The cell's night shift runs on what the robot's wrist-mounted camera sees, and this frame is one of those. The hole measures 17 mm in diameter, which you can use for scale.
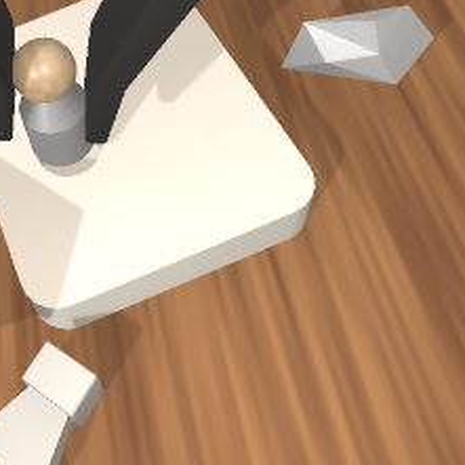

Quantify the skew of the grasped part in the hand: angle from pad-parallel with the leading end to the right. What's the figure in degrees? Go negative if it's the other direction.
+10

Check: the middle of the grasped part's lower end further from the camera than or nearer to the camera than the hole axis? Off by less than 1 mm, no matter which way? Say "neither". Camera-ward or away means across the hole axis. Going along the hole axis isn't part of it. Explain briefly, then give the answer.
Leading end at (62, 139), hole at (69, 147)
Gap along the axis ≈ 9.2 mm
Pushed straight in, it lands at (68, 158)
Its miss has a component of 10.2 px nearer to the camera
Scale that way ≈ 3.31 px/mm
Offset = 10.2 / 3.31 = 3.1 mm
Answer: nearer
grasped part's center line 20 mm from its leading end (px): (49, 92)
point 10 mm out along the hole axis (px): (62, 126)
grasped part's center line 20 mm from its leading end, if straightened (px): (47, 92)
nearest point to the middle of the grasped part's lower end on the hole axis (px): (63, 128)
